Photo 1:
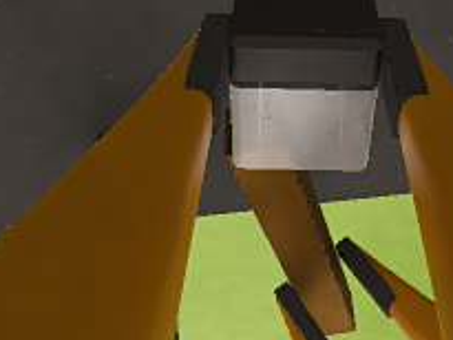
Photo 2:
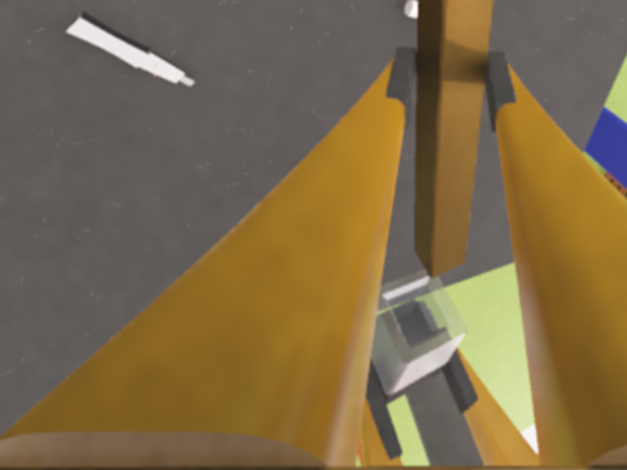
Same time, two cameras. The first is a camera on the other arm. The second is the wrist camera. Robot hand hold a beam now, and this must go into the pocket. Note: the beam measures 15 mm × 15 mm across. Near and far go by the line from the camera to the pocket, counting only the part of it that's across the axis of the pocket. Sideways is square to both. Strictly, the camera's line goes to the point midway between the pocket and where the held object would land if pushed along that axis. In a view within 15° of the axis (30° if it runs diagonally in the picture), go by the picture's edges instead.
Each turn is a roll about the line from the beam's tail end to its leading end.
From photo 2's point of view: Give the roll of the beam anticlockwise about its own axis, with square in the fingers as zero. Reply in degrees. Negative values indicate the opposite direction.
29.6

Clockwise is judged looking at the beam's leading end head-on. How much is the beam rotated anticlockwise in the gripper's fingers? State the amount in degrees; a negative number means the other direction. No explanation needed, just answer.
-29.6
